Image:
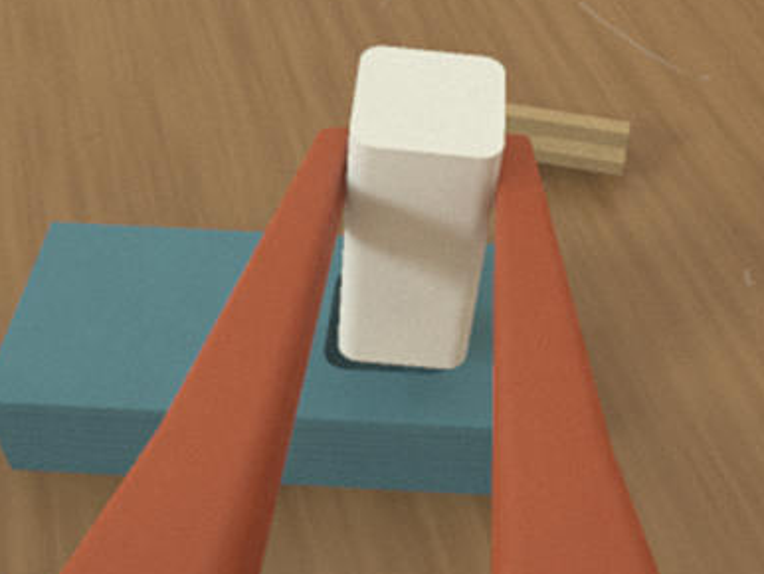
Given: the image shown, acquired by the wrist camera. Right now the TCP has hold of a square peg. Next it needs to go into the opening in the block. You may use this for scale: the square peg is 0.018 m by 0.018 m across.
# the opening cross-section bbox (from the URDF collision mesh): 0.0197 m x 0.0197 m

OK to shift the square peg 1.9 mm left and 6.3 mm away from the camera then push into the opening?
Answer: Not yet. Swing the square peg's top 5° left, pivoting on its tip. Then make that move, and slide it straight in.
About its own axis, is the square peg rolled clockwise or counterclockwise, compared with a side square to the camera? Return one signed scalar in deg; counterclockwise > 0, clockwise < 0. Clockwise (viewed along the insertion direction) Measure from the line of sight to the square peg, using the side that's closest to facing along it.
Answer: 1
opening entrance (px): [393, 318]
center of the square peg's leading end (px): [405, 313]
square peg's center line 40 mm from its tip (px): [429, 110]
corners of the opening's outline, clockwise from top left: [337, 266], [460, 272], [453, 375], [320, 368]
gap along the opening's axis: 9.4 mm
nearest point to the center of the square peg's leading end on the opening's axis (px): [391, 279]
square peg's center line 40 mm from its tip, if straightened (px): [399, 108]
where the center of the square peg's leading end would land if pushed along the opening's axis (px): [406, 352]
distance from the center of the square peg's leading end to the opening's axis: 6.6 mm
